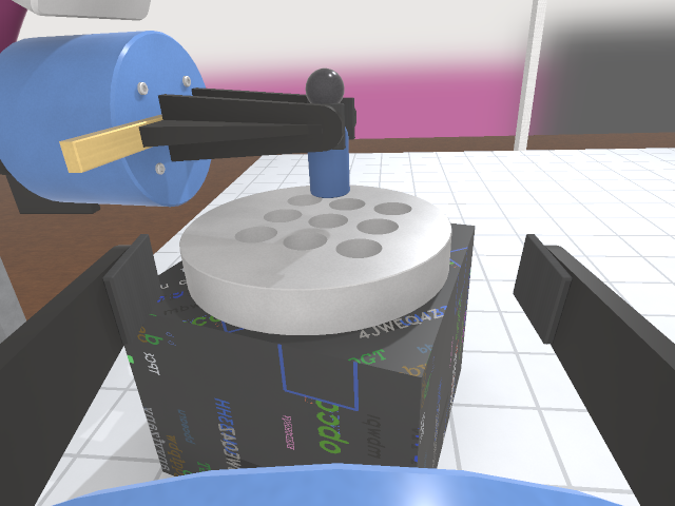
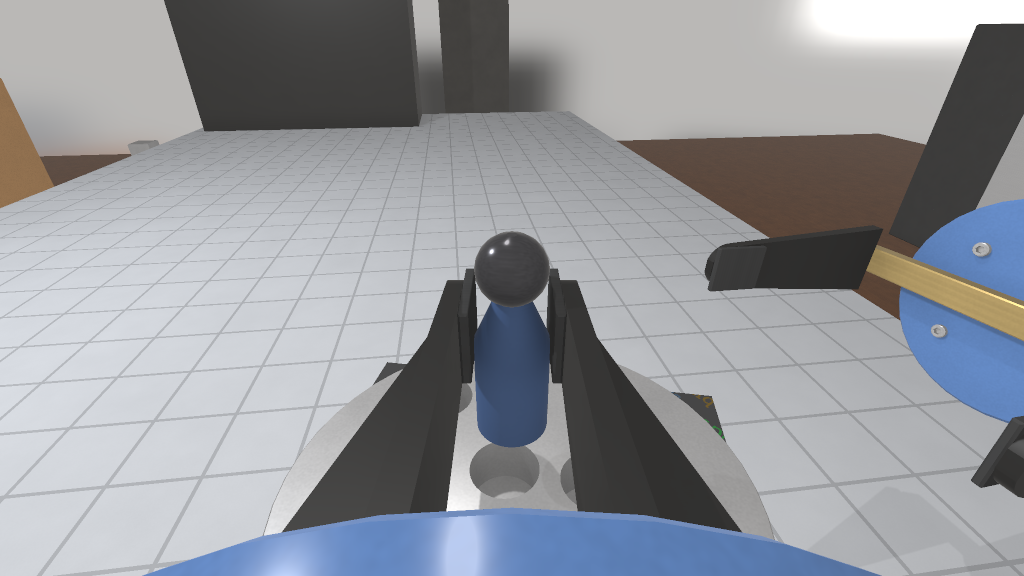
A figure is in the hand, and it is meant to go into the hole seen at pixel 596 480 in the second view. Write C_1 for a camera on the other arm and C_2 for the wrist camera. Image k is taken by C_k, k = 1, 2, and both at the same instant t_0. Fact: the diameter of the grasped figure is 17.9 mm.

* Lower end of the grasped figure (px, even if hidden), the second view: (512, 421)
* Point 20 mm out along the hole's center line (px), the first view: (301, 195)
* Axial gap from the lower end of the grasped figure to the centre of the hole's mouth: 14.7 mm
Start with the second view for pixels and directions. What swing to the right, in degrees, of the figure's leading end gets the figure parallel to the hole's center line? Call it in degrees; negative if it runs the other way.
0
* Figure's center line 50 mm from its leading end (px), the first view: (324, 73)
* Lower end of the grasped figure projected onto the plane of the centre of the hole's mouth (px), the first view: (331, 222)
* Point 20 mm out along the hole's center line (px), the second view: (603, 424)
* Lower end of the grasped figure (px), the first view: (330, 192)
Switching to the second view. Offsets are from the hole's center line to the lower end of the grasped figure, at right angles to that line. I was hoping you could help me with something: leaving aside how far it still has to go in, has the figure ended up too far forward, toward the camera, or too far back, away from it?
back
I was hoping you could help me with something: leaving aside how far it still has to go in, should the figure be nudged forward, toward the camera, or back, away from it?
forward
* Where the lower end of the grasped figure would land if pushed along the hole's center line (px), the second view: (512, 461)
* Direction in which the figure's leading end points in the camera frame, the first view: [0.04, 0.90, 0.43]
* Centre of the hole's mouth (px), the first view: (305, 240)
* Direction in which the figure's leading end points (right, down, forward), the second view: [0.00, 0.87, 0.48]
